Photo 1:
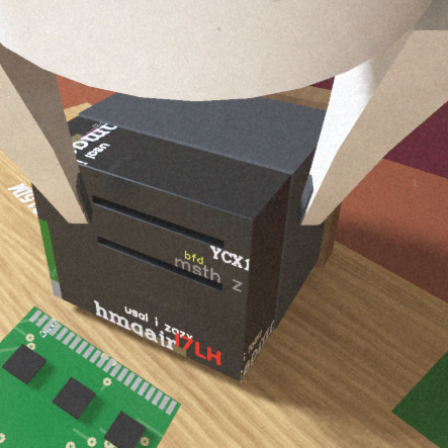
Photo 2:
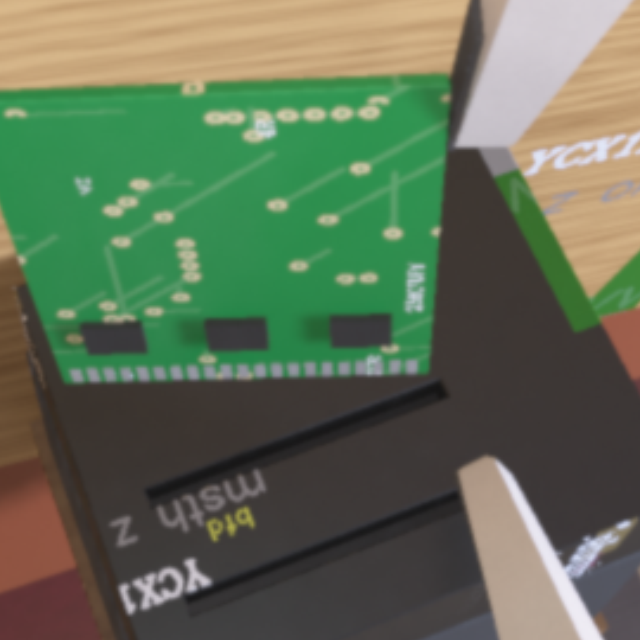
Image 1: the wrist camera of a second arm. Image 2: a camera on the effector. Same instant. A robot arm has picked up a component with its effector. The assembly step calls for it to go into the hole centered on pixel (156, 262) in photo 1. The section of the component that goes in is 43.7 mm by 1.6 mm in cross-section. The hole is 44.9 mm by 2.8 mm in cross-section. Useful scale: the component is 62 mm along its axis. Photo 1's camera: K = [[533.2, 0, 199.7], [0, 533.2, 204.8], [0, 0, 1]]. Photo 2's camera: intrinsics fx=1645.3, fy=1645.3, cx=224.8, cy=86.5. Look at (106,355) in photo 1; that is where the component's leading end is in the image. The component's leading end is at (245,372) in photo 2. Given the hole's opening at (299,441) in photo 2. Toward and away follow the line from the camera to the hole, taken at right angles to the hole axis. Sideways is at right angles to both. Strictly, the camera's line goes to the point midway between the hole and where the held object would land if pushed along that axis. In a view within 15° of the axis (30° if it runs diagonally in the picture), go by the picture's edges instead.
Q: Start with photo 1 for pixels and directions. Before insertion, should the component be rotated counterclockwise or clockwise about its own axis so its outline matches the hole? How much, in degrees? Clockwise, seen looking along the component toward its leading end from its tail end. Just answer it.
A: Counterclockwise, 21°
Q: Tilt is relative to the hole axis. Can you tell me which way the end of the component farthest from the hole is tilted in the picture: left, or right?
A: Right
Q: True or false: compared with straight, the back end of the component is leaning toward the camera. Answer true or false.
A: false
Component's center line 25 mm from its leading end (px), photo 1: (40,443)
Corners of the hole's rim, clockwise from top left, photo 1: (97,236), (222,284), (221,291), (97,243)
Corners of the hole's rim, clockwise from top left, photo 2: (145,489), (440,378), (448,396), (151,507)
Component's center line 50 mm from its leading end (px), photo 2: (213,158)
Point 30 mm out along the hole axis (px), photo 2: (311,364)
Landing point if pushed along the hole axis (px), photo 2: (239,463)
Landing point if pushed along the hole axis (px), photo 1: (181,272)
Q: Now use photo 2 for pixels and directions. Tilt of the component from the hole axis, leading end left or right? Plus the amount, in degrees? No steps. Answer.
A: Right, 5°
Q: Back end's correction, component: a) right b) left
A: a
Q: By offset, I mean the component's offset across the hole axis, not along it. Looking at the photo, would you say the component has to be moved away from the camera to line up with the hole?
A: Yes
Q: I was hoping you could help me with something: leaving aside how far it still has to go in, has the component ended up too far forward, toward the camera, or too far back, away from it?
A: forward
